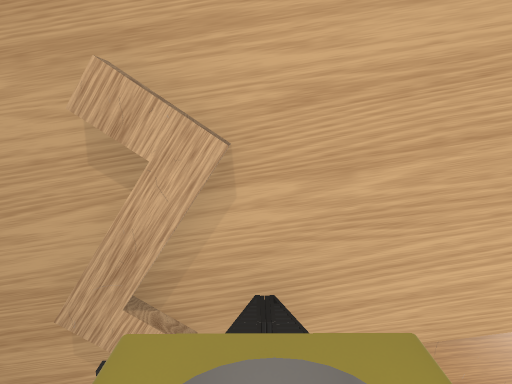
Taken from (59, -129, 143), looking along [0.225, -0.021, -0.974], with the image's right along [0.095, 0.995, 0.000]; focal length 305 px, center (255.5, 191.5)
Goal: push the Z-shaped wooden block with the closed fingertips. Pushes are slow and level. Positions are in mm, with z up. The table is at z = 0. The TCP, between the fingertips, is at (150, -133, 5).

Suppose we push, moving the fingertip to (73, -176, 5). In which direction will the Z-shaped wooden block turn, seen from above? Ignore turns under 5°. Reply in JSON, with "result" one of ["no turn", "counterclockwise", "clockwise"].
{"result": "counterclockwise"}

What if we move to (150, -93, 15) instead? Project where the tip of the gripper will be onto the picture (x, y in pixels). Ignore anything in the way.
(349, 310)

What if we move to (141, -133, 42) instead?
(265, 341)

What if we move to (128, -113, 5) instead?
(302, 262)

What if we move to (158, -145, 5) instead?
(244, 321)
